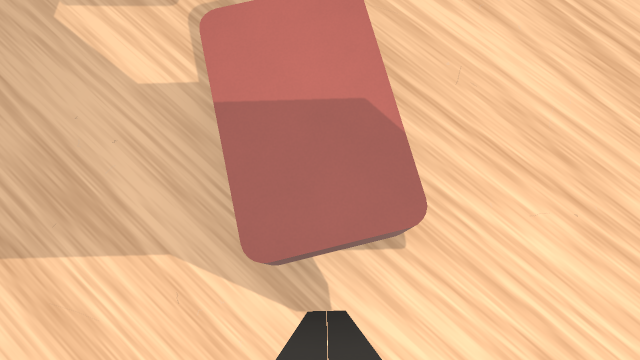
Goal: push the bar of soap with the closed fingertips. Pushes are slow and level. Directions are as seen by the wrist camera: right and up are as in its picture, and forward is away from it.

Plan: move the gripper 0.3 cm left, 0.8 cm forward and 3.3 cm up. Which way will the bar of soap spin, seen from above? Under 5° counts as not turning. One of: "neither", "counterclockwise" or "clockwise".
neither
